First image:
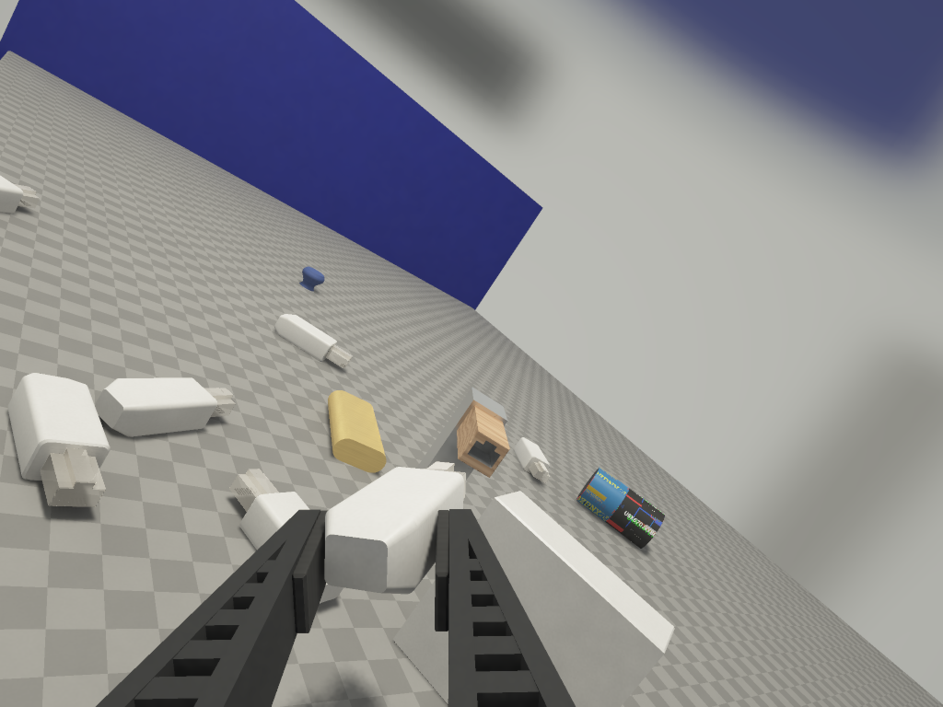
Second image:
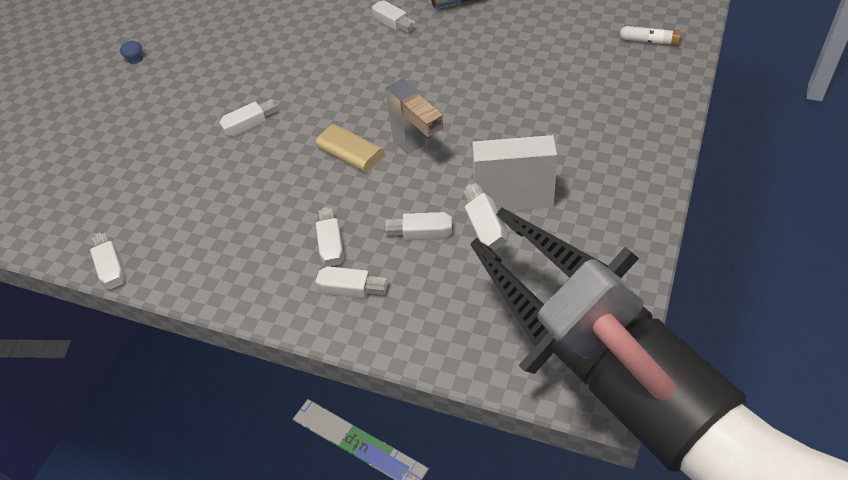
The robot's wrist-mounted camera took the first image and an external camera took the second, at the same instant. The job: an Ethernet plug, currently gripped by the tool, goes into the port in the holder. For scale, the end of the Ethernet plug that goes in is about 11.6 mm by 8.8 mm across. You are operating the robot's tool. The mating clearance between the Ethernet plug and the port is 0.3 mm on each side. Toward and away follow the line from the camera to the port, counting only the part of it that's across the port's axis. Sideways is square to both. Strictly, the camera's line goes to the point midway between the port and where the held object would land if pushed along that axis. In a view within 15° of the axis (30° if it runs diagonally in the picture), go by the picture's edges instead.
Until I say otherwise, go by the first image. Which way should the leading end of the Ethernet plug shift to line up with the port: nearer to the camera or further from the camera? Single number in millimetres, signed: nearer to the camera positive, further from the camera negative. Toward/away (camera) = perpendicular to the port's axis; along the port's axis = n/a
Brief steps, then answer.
The first image: tip at (444, 482), port at (484, 454)
The second image: tip at (471, 188), port at (435, 126)
Let g be the gap along the axis, d the offset away from the first image's camera, and s the offset to the right in the first image
s ≈ -13.5 mm
In the first image it looks 5.7 mm out along the axis: 0.39 g + 0.92 d + 0.07 s = 5.7
In the second image it looks 50.3 mm out along the axis: 0.79 g + 0.61 d - 0.08 s = 50.3
Solving: g = 84.3 mm, d = -28.5 mm
Answer: -28.5
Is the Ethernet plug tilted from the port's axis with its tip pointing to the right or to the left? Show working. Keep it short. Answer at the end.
Tip at (444, 482)
50 mm back along its center line: (366, 553)
If it were straight, that would be at (443, 601)
The difference has a component of 72.4 px to the left
At about 5.47 px/mm, that's 72.4 / 5.47 = 13.2 mm
Its rear end leans asin(13.2 / 50) = 15° that way, so its tip points to the right
Answer: Right
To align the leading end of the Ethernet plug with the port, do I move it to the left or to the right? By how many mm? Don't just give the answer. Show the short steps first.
Tip at (444, 482), port at (484, 454)
Gap along the axis ≈ 83.8 mm
Pushed straight in, it lands at (446, 393)
Its miss has a component of 32.5 px to the left
Scale that way ≈ 2.4 px/mm
Offset = 32.5 / 2.4 = 13.5 mm
Answer: 13.5 mm right
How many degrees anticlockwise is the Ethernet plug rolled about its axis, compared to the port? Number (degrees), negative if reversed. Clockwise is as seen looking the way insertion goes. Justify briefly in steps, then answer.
Across its tip, its midline runs from (424, 480) to (465, 484)
Matched to the port, that would run from (427, 469) to (462, 495)
So it's rolled about 32° anticlockwise
Answer: 32
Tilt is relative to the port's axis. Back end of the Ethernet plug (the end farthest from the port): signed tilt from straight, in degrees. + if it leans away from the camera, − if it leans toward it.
-11°
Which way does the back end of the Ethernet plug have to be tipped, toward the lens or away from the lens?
Away from the lens
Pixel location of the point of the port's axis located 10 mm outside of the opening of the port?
(485, 464)
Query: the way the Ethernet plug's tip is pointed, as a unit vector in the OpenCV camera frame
[0.23, -0.05, 0.97]
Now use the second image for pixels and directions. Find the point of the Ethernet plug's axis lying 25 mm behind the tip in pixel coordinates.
(483, 213)
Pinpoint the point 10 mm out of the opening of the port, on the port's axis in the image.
(442, 132)
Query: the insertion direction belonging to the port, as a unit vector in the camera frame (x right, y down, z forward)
[-0.59, -0.60, 0.54]
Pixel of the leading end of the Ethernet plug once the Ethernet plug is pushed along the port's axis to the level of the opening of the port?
(406, 129)
